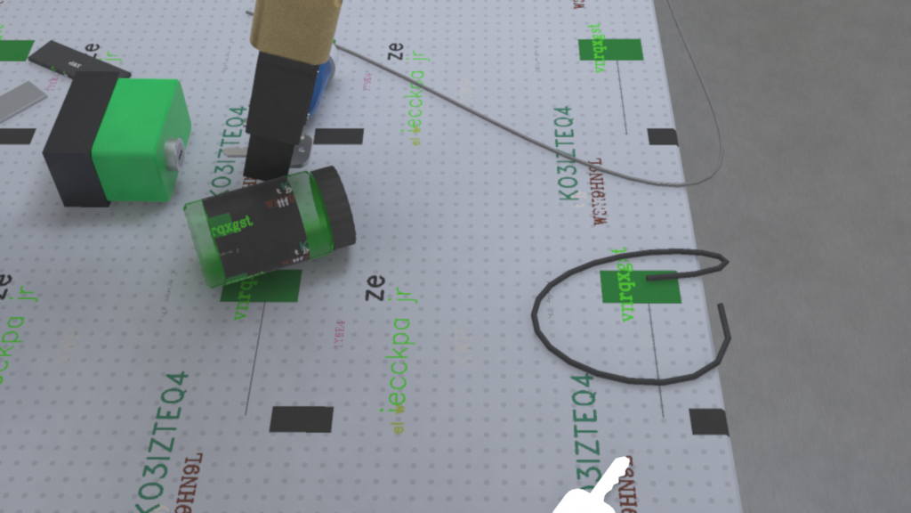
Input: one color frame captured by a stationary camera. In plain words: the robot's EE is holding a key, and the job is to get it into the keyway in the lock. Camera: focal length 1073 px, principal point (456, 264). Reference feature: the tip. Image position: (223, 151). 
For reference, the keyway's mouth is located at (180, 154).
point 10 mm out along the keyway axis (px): (198, 155)
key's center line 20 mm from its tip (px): (258, 151)
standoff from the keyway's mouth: 23.4 mm
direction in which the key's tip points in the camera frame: [-1.00, 0.00, 0.08]

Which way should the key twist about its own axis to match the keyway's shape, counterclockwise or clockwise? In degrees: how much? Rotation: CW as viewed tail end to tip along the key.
Unclear from this view: probably between 5 degrees clockwise and 30 degrees counterclockwise. I'd look again from closer, or from another side.

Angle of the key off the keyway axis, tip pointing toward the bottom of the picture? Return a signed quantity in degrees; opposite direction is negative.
1
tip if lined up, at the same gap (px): (222, 155)
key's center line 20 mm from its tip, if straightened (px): (259, 152)
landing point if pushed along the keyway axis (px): (181, 151)

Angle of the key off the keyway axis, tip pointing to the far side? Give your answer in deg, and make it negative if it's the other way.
3
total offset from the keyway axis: 2.6 mm
